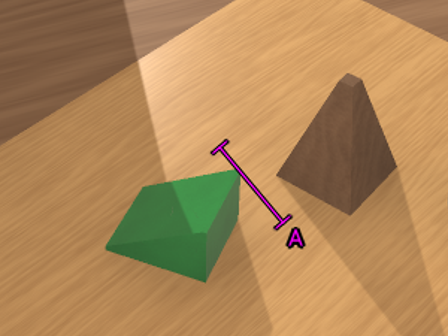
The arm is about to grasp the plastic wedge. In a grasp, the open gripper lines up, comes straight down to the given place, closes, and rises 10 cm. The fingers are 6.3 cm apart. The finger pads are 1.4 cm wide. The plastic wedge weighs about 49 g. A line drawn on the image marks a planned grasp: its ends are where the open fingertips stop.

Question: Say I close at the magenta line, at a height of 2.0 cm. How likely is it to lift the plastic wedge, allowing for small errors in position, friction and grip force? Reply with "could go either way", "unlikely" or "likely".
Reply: unlikely
